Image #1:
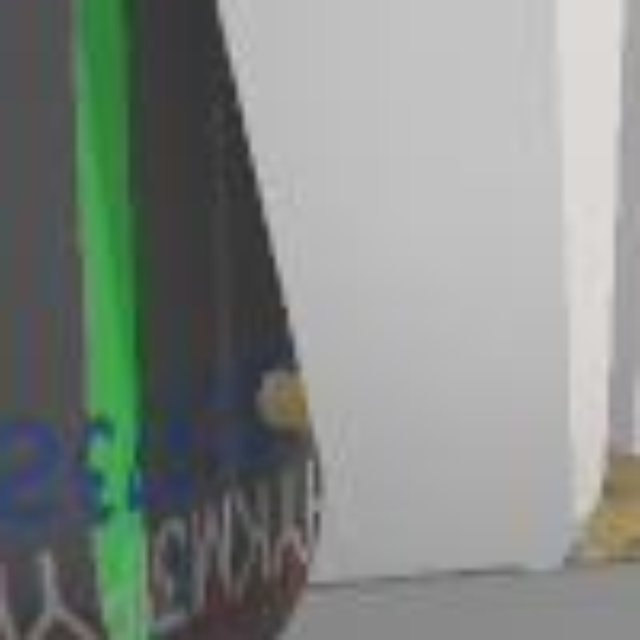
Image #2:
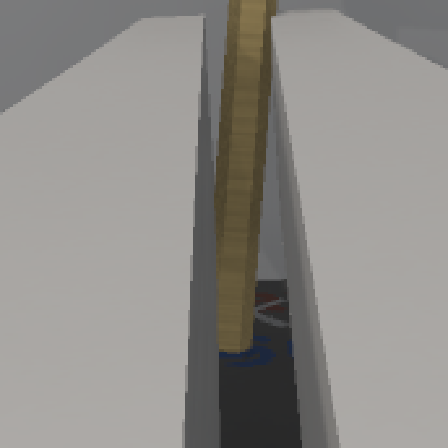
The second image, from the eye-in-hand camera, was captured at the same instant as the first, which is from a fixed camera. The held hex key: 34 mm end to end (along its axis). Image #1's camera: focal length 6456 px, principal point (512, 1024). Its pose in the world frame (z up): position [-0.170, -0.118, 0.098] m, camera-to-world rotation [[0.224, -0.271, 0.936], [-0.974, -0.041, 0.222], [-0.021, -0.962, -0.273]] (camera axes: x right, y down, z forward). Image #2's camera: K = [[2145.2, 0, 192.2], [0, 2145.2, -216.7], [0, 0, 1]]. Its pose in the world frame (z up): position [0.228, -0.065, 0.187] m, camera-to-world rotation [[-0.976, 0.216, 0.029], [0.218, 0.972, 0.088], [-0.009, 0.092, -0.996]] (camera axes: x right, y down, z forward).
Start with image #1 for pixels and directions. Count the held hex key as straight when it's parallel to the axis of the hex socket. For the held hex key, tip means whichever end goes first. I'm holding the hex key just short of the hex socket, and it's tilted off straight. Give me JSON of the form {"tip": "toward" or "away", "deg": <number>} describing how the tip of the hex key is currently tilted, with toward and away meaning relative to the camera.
{"tip": "away", "deg": 6.0}
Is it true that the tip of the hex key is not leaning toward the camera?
Yes
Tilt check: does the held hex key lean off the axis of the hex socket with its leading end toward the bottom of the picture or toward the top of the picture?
up
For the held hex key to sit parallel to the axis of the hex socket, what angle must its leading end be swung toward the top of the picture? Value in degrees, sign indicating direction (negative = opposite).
-9.4
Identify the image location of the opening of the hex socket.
(263, 394)
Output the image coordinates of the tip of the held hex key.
(270, 393)
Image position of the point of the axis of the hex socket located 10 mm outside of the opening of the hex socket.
(401, 401)
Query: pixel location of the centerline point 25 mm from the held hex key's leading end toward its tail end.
(595, 474)
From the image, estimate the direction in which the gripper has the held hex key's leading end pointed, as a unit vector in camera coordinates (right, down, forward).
[-0.86, -0.25, 0.44]
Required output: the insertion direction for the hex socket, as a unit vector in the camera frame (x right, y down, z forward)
[-0.93, -0.08, 0.37]
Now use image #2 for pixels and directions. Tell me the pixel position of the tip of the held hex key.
(226, 348)
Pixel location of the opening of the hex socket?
(228, 353)
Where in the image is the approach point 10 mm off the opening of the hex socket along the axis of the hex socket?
(221, 230)
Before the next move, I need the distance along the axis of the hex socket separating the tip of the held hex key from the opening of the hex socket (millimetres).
0 mm
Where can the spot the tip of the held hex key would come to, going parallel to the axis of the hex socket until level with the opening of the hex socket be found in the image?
(227, 353)
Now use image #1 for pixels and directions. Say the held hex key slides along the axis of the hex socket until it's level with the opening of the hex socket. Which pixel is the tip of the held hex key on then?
(263, 393)
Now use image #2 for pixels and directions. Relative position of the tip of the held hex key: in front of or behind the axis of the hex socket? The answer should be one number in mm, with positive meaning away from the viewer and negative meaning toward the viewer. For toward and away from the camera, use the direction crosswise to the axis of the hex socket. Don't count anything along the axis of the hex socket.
0
